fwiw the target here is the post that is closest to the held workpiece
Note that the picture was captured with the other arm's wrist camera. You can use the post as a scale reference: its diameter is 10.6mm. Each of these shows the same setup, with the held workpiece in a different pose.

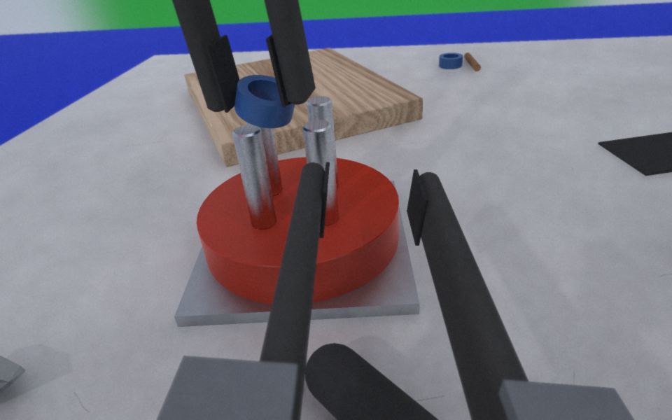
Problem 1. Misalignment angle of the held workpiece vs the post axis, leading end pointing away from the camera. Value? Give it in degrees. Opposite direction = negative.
13

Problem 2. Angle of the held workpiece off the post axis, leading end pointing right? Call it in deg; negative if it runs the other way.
-17

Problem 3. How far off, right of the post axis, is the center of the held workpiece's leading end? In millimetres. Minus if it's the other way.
7.4

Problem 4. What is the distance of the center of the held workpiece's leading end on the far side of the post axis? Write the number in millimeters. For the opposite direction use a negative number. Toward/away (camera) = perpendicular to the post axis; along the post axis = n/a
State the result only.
4.8

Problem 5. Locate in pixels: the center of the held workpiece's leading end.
[263, 112]

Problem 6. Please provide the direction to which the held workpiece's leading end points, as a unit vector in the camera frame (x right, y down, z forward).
[-0.25, 0.72, 0.65]

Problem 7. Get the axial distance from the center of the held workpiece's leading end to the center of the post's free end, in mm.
3.9 mm

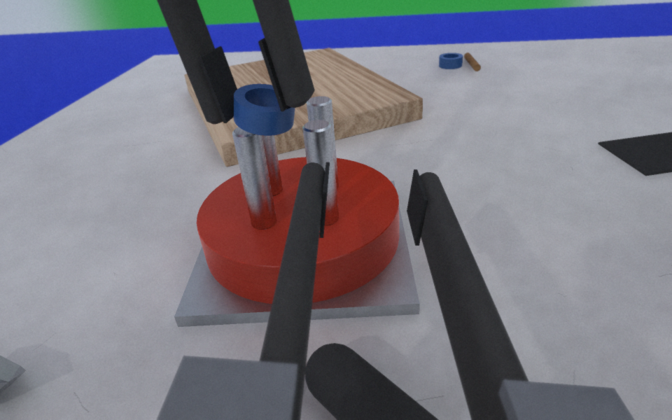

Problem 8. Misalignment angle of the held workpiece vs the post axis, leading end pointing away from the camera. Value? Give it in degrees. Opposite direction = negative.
9

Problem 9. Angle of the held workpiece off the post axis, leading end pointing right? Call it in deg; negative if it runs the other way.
-11

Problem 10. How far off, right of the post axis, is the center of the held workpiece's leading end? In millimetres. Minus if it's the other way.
6.8

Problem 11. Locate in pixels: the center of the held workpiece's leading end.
[263, 120]

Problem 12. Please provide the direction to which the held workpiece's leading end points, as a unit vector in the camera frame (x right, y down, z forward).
[-0.15, 0.77, 0.62]

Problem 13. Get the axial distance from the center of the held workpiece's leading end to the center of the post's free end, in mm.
2.9 mm

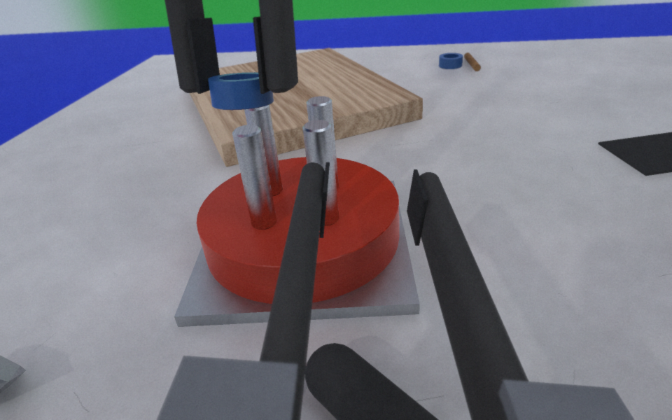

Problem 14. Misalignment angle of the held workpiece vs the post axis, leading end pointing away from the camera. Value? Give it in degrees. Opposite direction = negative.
-8

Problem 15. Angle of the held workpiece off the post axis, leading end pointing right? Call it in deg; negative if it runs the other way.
-4

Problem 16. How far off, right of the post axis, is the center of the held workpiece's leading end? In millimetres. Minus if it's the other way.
0.6

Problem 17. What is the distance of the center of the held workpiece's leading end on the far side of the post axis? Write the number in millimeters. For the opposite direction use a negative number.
-1.1

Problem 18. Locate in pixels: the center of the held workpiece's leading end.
[243, 103]

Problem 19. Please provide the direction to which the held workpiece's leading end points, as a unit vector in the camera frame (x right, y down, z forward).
[0.04, 0.91, 0.41]

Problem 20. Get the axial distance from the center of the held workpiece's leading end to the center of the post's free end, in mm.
10.2 mm

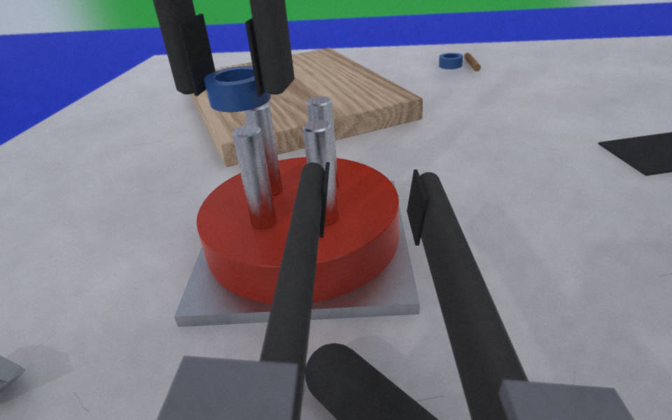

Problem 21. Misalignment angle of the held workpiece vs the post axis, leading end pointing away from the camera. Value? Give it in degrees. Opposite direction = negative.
0

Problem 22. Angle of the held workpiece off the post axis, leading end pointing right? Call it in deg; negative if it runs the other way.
0

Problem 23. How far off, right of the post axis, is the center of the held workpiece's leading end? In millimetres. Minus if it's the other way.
0.0

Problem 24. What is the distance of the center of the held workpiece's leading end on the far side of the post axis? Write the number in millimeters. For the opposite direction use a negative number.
0.0

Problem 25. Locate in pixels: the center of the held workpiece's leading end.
[240, 101]

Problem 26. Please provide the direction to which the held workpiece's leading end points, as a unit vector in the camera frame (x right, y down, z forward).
[0.07, 0.84, 0.54]

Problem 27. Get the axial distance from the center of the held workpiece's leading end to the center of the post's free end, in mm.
10.9 mm

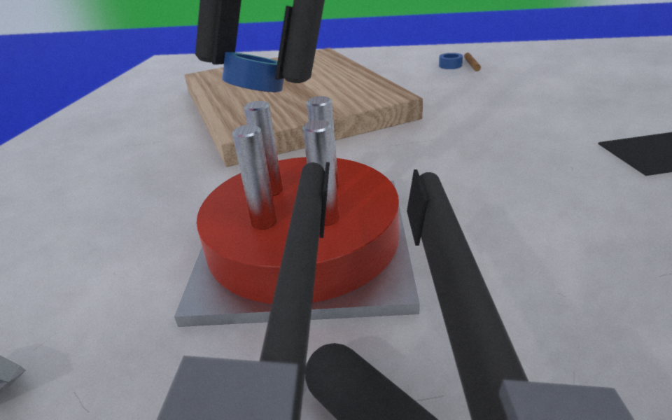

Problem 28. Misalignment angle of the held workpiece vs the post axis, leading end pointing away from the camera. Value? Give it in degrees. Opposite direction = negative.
-8

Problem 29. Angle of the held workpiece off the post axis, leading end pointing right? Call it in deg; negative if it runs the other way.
-18

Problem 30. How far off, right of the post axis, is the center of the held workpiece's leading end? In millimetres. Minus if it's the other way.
5.1

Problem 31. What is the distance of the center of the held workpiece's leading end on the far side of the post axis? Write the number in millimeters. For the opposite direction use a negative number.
4.9

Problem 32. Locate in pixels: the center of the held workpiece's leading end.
[252, 85]

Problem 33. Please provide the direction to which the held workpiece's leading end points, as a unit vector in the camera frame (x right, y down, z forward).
[-0.20, 0.91, 0.36]

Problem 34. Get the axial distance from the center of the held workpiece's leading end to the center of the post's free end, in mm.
14.5 mm
